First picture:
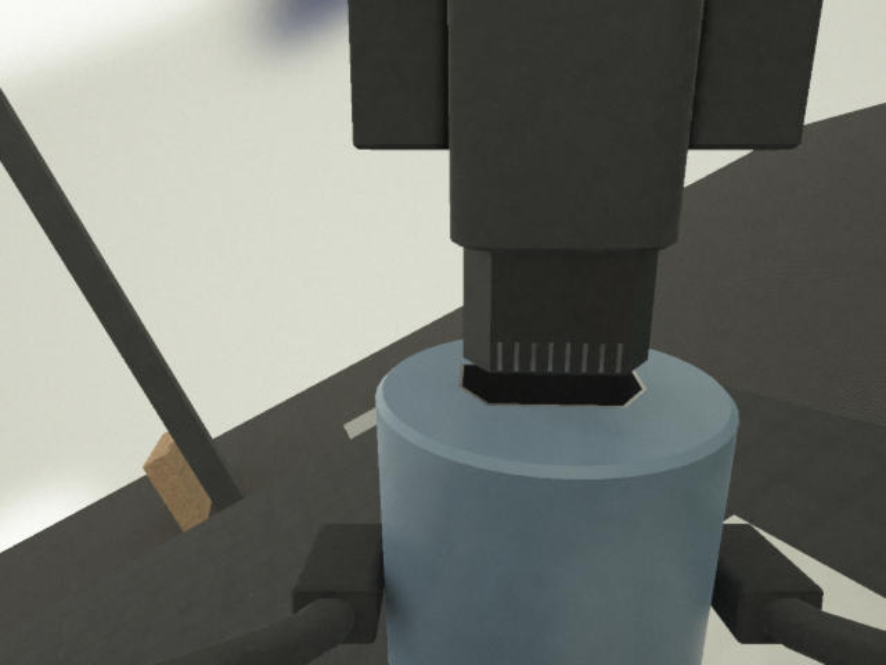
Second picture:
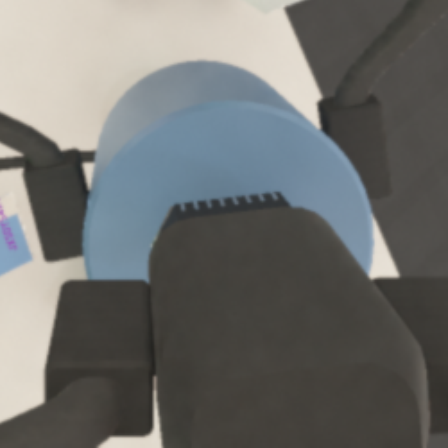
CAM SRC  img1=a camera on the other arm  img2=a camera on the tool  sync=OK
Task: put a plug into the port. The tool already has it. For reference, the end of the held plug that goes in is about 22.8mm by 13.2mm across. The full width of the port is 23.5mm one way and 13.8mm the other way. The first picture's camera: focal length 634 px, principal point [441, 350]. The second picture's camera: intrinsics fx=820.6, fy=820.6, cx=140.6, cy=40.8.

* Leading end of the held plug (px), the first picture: [553, 356]
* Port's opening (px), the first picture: [550, 384]
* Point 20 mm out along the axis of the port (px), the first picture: [557, 232]
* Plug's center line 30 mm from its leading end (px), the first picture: [565, 102]
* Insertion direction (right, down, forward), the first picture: [0.01, 0.95, 0.33]
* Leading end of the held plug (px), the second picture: [231, 239]
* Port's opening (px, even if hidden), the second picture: [229, 244]
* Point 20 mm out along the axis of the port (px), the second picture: [247, 297]
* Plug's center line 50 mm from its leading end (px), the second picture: [300, 427]
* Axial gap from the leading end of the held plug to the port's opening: 5 mm
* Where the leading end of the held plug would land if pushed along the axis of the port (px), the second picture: [227, 228]
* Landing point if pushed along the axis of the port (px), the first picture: [551, 391]
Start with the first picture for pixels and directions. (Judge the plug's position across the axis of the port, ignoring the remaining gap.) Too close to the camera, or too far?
Too close.
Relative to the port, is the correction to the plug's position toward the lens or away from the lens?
Away from the lens
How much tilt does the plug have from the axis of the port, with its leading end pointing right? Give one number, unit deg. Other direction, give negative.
0
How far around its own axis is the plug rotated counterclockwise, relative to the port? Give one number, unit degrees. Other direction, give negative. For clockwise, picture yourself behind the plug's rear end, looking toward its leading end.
-1
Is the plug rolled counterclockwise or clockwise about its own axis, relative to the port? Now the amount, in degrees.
Clockwise, 1°
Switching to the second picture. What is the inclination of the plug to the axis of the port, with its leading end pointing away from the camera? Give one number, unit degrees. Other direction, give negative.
0
